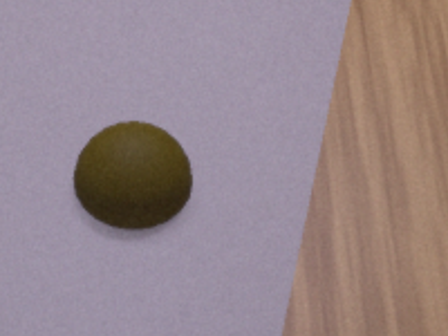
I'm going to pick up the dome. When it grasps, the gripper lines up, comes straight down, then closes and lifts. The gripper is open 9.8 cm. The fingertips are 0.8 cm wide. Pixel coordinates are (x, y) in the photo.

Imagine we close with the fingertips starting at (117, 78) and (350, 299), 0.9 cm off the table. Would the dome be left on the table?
Yes
